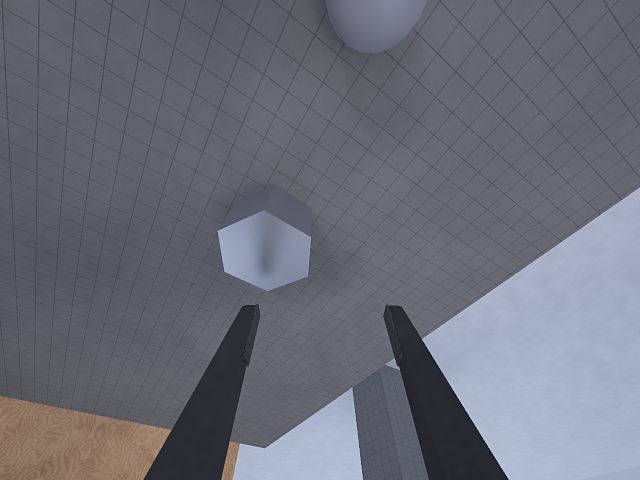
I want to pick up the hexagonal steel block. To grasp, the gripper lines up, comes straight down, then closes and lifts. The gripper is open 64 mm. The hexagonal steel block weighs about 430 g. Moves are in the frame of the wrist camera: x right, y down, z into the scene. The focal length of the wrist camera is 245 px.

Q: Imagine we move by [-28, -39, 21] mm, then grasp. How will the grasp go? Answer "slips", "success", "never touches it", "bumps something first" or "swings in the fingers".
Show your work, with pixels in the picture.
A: Open fingertips: [220, 233] and [328, 234]
Their height above the table: 8 mm
Way in: clear.
The fingers overlap it by 24 mm from their tips.
Width at the pads: 44 mm
Once gripped, the pads press on it head-on.
Weight: about 430 g
Center of mass: [270, 238], 3 mm horizontally from the middle of where it's gripped
The pads can hold that.
Answer: success
